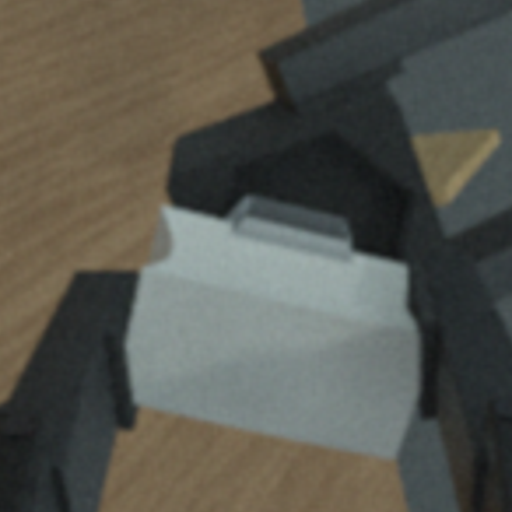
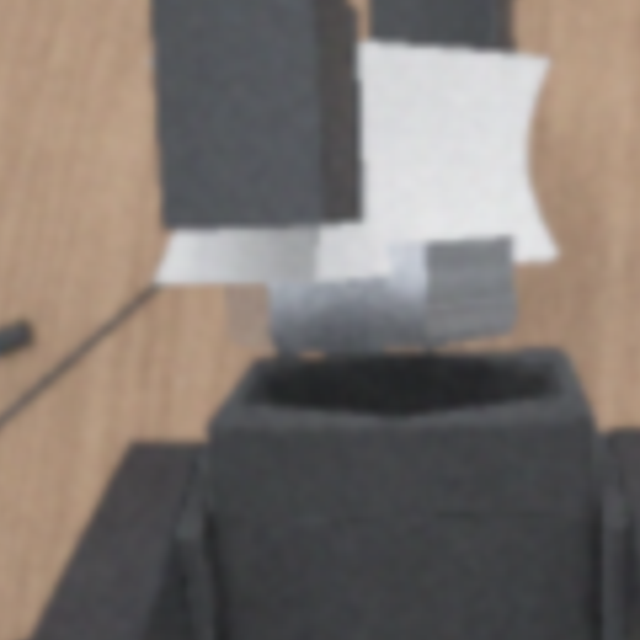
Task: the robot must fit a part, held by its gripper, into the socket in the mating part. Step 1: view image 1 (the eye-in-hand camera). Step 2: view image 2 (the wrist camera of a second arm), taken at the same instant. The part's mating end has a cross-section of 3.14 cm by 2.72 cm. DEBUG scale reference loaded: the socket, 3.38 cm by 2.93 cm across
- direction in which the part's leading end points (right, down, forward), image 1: [-0.11, -0.32, 0.94]
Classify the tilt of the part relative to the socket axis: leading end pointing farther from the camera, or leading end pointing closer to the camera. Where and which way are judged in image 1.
closer
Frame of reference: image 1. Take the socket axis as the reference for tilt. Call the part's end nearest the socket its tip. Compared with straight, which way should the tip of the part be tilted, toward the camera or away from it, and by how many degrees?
Away from the camera, 2°
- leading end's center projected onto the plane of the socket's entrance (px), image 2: [371, 369]
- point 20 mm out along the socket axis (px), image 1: [325, 281]
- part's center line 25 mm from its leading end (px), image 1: [274, 353]
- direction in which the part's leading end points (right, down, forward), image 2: [0.04, 1.00, 0.05]
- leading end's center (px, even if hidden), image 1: [276, 277]
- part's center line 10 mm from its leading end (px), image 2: [366, 245]
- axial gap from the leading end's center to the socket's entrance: 3.2 mm
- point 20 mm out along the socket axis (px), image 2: [398, 184]
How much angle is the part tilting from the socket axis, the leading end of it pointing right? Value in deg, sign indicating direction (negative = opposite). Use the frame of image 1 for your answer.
3
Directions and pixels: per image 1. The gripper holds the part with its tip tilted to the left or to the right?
The tip is tilted to the right.
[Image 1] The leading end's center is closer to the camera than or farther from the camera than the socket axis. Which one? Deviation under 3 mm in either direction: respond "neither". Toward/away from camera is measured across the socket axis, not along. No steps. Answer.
farther
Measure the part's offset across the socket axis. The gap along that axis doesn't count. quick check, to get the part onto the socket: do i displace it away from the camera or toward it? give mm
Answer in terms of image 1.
toward the camera, 5.6 mm
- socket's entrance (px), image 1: [315, 232]
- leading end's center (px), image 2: [370, 339]
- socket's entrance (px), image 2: [404, 382]
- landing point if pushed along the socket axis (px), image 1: [275, 270]
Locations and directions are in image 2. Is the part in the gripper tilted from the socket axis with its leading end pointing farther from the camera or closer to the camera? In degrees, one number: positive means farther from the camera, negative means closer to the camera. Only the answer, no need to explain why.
-4
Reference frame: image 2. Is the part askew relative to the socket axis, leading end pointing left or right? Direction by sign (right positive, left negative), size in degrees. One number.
1
